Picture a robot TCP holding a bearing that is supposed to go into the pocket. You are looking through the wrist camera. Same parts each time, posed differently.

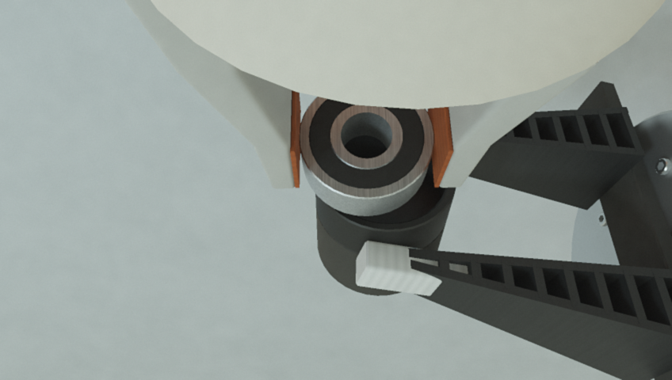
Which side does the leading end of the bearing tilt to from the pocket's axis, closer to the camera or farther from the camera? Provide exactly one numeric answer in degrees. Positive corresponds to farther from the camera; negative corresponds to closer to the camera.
15
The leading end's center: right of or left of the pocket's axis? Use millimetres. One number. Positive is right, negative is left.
-5.8

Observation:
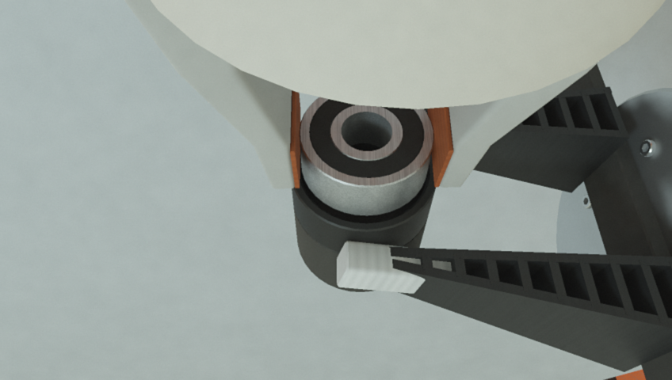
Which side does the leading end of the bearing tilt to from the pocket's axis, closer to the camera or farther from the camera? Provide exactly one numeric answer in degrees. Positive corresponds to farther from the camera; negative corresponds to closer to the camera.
0
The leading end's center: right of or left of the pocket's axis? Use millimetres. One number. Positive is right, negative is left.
0.0
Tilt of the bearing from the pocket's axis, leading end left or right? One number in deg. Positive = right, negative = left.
0

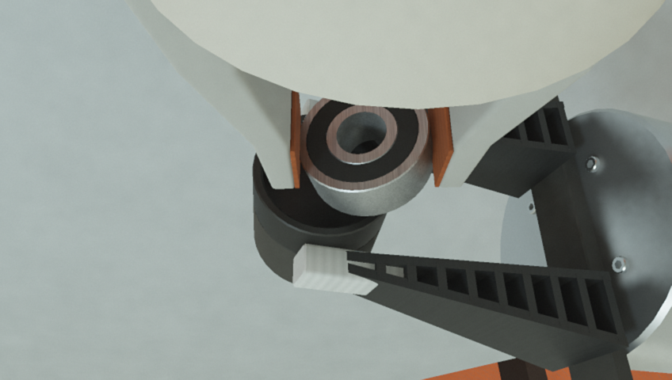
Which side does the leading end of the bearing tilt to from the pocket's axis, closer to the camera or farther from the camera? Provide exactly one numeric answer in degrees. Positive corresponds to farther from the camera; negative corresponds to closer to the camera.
5
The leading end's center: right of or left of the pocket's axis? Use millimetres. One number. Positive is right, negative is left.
10.7
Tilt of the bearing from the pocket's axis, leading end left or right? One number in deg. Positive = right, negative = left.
20

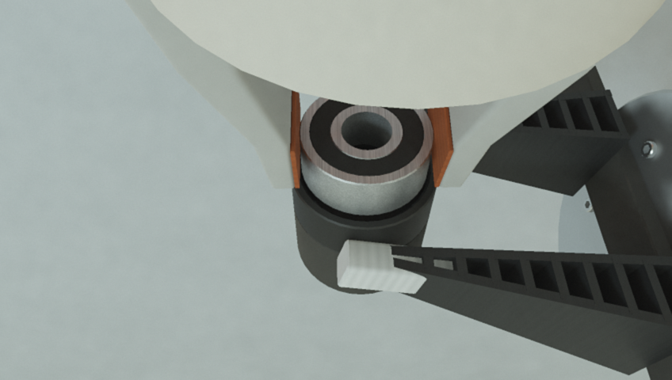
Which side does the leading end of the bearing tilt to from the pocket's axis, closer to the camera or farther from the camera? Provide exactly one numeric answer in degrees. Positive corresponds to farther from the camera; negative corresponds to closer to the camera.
0
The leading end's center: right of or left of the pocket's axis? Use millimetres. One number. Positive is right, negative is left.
-0.1
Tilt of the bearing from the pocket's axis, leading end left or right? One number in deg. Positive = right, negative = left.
0

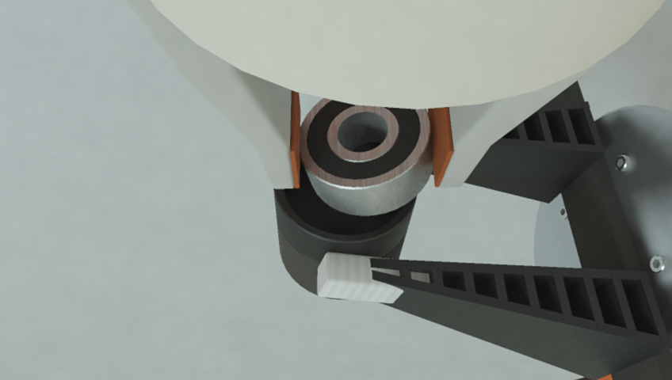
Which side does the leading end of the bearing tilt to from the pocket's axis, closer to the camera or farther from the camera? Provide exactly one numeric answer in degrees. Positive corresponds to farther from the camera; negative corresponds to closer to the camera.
2
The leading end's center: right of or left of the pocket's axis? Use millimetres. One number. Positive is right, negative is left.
5.7
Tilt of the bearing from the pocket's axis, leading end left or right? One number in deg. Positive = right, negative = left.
14
